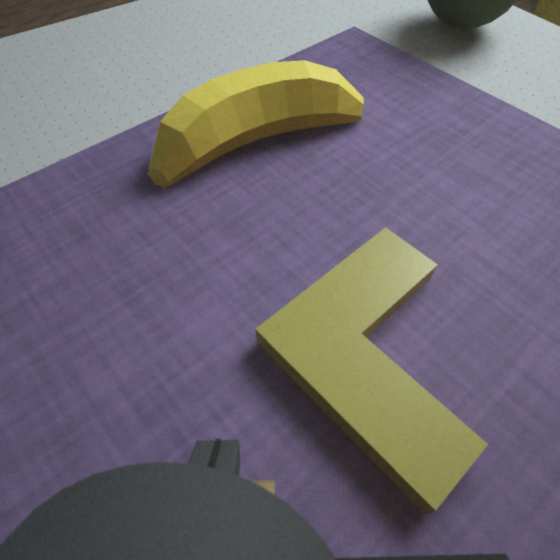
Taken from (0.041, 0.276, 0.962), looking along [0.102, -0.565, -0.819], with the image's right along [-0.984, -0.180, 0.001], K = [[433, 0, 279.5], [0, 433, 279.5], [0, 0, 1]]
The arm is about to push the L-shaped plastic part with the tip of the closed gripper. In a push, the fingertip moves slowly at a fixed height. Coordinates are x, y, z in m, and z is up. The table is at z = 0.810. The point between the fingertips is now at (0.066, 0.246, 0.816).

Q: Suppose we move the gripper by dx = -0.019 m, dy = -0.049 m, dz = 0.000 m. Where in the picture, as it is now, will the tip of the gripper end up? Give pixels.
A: (301, 329)

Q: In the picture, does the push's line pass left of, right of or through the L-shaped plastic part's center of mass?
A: Left of it

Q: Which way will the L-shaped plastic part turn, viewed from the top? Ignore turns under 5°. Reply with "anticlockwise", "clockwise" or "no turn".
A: clockwise

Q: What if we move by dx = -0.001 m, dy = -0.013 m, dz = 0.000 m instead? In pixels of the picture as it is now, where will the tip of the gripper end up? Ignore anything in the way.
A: (230, 413)

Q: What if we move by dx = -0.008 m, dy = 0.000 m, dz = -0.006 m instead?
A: (245, 462)

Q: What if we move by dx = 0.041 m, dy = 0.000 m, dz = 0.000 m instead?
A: (98, 430)
